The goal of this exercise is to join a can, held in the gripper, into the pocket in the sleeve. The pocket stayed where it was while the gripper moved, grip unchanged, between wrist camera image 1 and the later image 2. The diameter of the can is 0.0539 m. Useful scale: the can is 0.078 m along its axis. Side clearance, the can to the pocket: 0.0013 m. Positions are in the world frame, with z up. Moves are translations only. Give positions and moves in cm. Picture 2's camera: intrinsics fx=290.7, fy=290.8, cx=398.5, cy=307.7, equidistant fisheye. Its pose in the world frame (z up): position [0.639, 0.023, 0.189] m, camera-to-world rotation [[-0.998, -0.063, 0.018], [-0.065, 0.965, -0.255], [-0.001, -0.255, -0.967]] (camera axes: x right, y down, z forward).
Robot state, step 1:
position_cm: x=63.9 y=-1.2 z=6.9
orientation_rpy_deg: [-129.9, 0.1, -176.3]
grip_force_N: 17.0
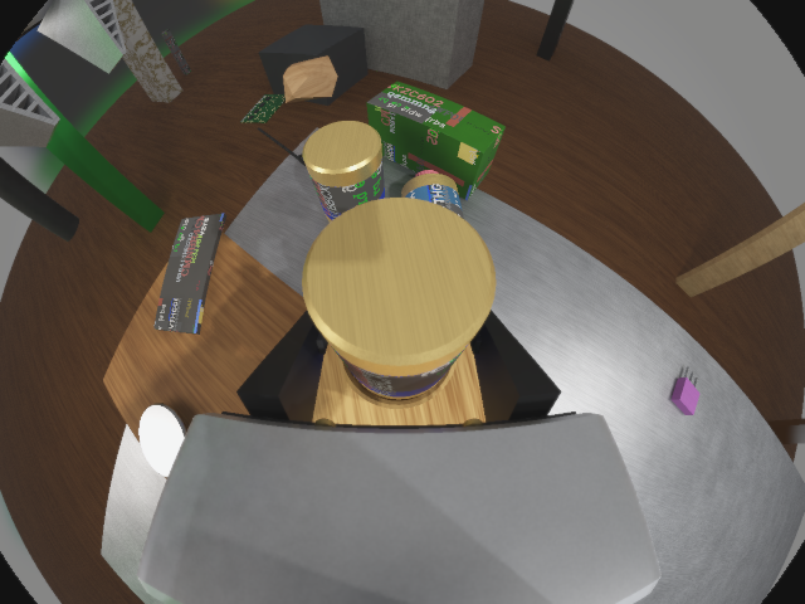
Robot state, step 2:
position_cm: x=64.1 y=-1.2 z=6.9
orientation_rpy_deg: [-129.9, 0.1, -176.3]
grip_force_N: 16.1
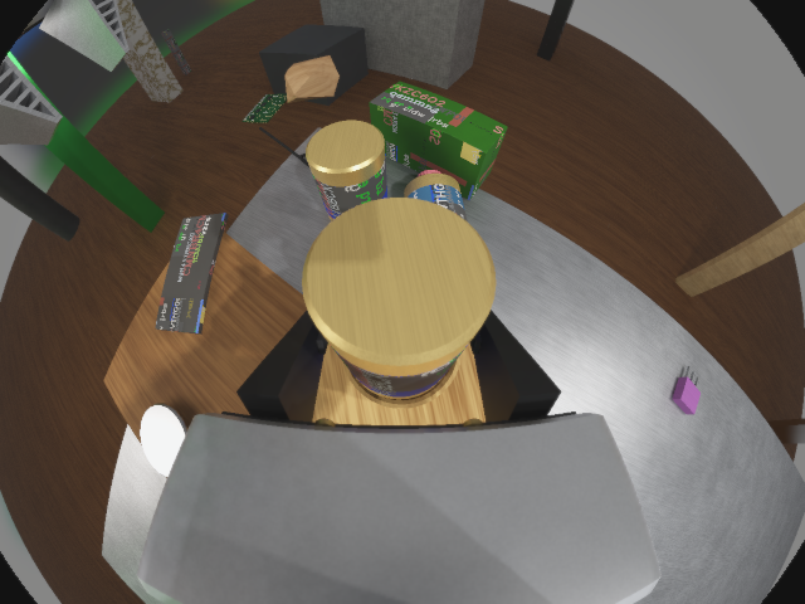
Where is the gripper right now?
x=64.1 y=-1.2 z=6.9
